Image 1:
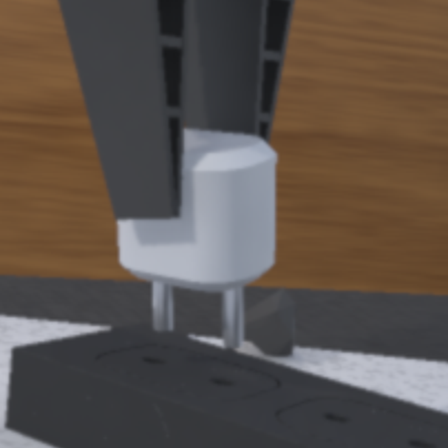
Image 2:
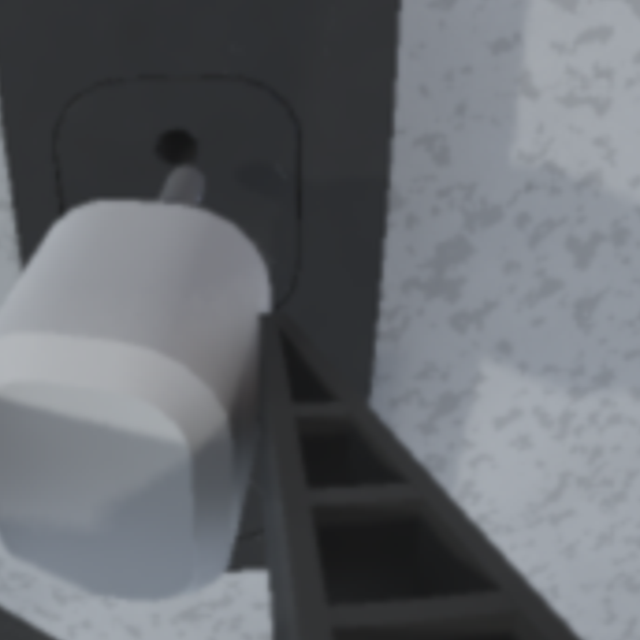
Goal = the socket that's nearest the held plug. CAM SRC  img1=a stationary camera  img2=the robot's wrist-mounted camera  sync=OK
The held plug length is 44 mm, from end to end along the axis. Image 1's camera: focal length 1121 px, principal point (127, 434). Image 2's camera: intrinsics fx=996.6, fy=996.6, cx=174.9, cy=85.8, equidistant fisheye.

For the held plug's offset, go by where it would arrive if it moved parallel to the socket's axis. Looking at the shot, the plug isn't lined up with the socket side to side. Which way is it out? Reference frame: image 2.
Right
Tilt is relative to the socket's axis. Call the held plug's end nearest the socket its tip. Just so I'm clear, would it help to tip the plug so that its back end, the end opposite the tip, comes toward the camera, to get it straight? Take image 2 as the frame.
No
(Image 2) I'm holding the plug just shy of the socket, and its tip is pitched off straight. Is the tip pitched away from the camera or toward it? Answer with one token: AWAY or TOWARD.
AWAY
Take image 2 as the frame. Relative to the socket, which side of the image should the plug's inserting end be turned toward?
Left
